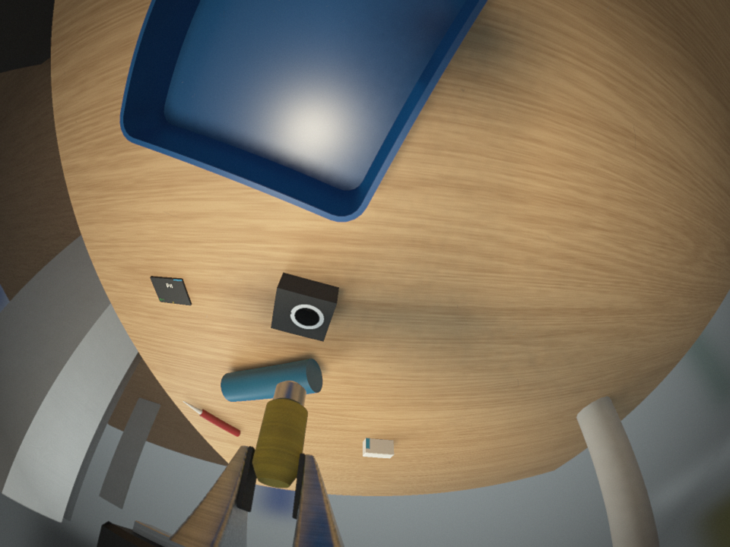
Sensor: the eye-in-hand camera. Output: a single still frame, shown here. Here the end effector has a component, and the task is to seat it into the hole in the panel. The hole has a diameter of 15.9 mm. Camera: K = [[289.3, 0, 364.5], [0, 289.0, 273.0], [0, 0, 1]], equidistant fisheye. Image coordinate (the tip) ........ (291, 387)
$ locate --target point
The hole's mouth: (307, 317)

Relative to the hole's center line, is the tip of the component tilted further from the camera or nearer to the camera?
further

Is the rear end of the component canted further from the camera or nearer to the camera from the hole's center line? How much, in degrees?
nearer, 3.8°

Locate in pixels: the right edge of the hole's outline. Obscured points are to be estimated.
(319, 320)

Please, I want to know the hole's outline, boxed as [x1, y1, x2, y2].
[294, 307, 319, 326]

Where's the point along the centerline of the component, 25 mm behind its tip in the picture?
(283, 430)

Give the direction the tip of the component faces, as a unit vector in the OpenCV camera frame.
[0.00, -0.52, 0.86]

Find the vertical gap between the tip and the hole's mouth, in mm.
51 mm

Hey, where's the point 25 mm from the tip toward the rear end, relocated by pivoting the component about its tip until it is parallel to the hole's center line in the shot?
(283, 432)

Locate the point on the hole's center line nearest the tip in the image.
(292, 387)

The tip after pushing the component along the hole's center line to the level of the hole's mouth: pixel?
(306, 317)
